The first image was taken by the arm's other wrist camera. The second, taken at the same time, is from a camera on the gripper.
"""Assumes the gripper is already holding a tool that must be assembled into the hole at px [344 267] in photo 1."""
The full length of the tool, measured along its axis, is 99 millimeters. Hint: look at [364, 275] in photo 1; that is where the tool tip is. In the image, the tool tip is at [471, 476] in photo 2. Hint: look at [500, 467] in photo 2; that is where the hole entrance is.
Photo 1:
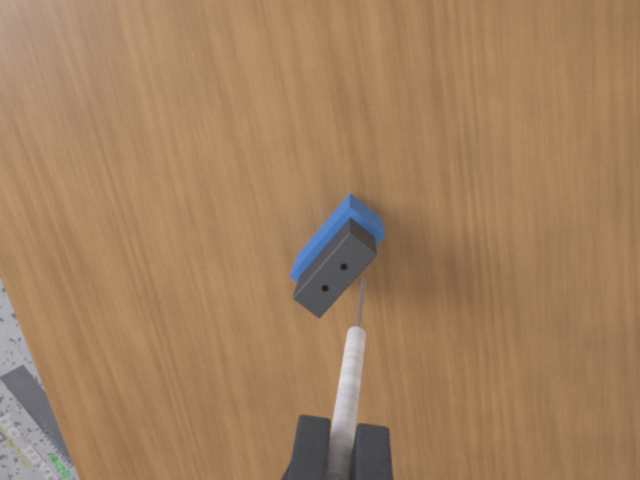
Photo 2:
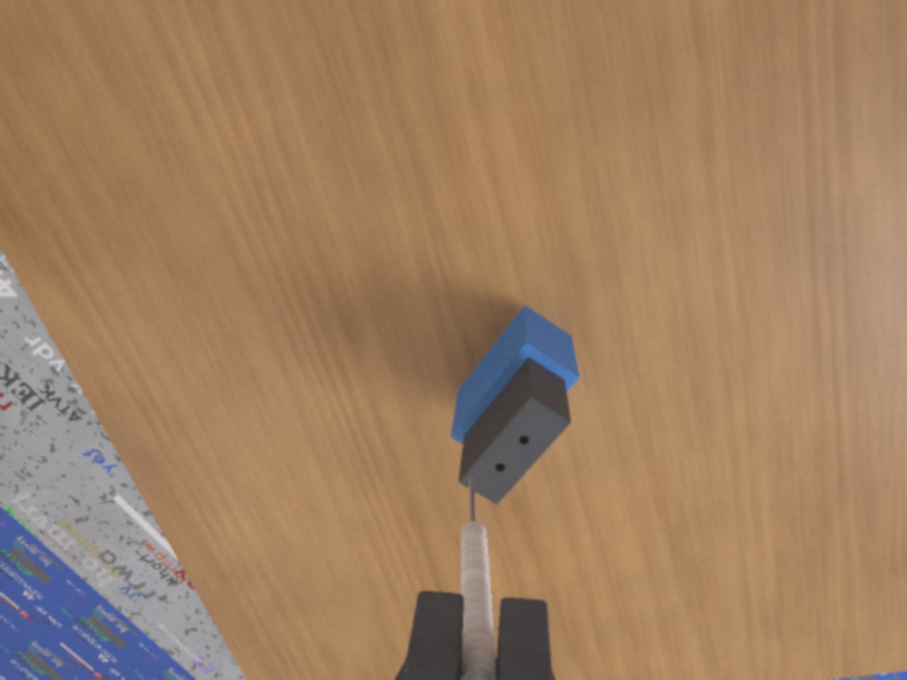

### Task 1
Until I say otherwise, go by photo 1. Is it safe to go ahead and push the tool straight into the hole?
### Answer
No. Tilt the tool's tail end 6° to the right and 13° toward the viewer, pivoting on its tip. Shift the tool 9 mm to the left and 2 mm toward the viewer. Then slide it straight in.
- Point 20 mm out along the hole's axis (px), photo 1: [343, 283]
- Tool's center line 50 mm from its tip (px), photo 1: [353, 355]
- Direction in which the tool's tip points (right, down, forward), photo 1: [0.16, -0.49, 0.86]
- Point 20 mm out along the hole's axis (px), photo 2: [498, 505]
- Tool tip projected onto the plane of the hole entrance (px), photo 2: [472, 464]
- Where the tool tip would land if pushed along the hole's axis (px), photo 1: [364, 270]
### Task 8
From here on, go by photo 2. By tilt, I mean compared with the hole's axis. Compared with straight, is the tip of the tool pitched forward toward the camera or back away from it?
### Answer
The tip is pitched back away from the camera.
